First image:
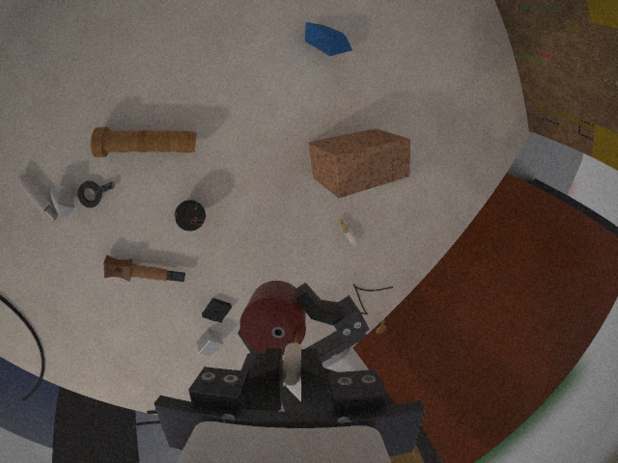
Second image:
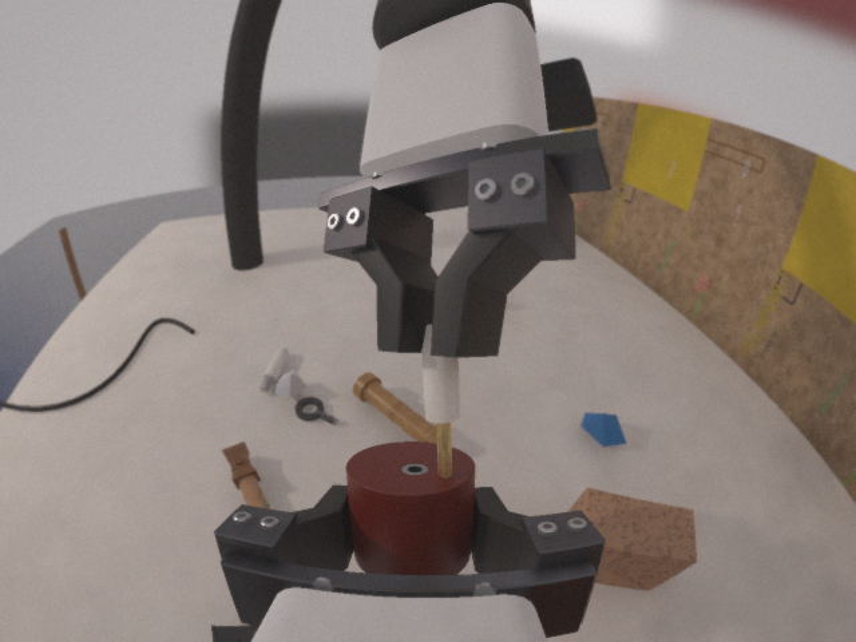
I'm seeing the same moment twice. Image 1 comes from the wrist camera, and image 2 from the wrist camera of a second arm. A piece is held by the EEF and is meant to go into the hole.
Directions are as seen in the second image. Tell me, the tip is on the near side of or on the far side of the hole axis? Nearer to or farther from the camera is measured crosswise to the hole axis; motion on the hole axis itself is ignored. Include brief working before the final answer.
The second image: tip at (445, 476), hole at (414, 469)
The first image: tip at (295, 332), hole at (278, 332)
Let g be the gap along the axis, d the offset away from the second image's camera, and s the offset to the right in the second image
s ≈ 8.8 mm
In the second image it looks -2.2 mm out along the axis: 0.9 g + 0.43 d - 0.02 s = -2.2
In the first image it looks -2.1 mm out along the axis: 0.49 g - 0.62 d - 0.61 s = -2.1
Solving: g = 0.2 mm, d = -5.1 mm
Answer: near side
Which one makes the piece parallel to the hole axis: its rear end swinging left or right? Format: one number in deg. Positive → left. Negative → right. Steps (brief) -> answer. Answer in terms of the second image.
Tip at (445, 476)
30 mm back along its center line: (440, 373)
If it were straight, that would be at (446, 372)
The difference has a component of 6.1 px left
At about 3.85 px/mm, that's 6.1 / 3.85 = 1.6 mm
Its rear end leans asin(1.6 / 30) = 3° that way, so its tip points right
Answer: -3
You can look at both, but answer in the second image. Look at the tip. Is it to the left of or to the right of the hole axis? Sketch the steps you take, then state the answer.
Tip at (445, 476), hole at (414, 469)
Gap along the axis ≈ 0.2 mm
Pushed straight in, it lands at (445, 477)
Its miss has a component of 30.7 px right
Scale that way ≈ 3.49 px/mm
Offset = 30.7 / 3.49 = 8.8 mm
Answer: right
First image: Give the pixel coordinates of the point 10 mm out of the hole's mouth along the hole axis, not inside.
(276, 341)
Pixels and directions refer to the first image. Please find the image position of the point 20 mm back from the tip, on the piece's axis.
(293, 351)
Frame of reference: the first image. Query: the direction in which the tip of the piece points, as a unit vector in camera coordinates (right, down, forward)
[0.00, -0.17, 0.99]
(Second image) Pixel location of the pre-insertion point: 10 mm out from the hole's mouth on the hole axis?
(414, 438)
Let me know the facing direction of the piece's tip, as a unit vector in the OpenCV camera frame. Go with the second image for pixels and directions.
[0.05, 1.00, 0.06]
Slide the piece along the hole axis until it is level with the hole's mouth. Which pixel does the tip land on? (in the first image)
(295, 332)
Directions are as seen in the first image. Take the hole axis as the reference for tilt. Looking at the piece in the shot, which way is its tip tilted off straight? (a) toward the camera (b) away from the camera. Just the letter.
a
